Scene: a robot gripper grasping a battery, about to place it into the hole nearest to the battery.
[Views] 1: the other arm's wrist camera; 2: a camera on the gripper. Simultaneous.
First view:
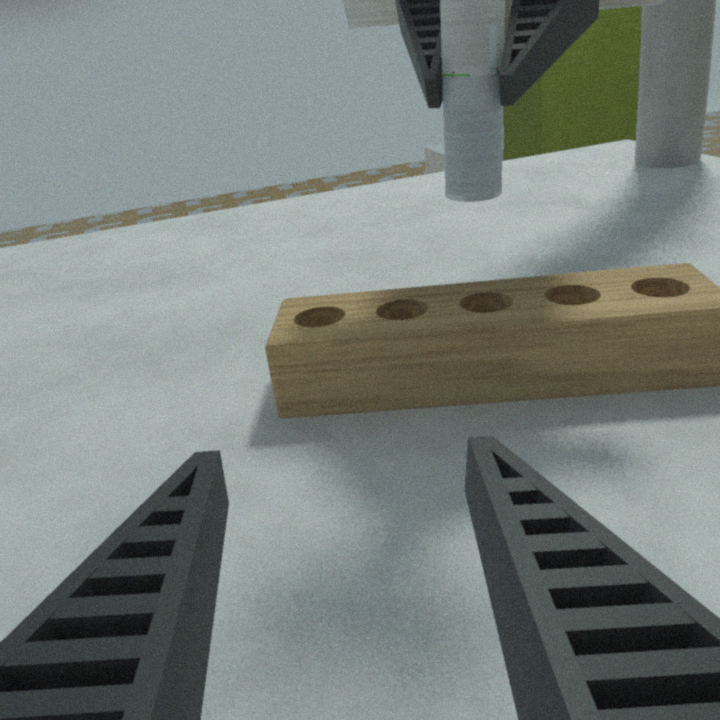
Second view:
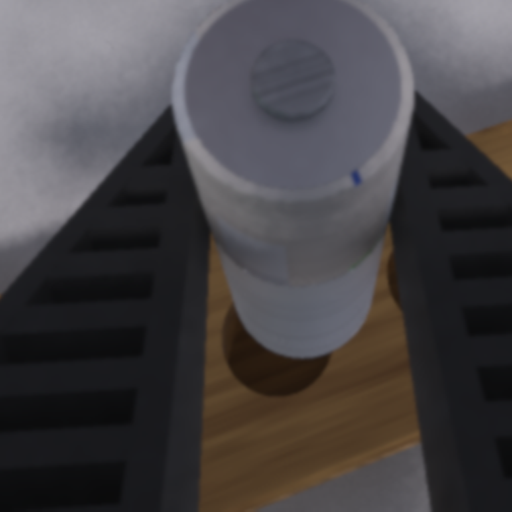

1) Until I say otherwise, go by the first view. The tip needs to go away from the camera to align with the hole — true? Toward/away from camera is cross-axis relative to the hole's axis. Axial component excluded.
no

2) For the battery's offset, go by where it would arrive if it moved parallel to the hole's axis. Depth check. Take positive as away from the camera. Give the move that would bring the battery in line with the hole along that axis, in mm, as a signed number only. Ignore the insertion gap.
-0.8

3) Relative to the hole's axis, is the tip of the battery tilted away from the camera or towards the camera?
away

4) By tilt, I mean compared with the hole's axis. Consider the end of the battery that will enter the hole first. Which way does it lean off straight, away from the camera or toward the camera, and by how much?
Away from the camera, 2°

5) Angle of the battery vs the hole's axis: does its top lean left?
no
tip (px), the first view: [473, 194]
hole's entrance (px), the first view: [486, 302]
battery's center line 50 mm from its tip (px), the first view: [472, 48]
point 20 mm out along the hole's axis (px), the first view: [485, 254]
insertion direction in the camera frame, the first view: [0.11, 0.89, 0.45]
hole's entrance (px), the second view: [277, 335]
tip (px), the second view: [303, 284]
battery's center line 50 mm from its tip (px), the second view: [297, 165]
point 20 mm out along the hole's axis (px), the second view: [277, 315]
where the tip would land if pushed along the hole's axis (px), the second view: [298, 335]
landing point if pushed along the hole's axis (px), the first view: [476, 301]
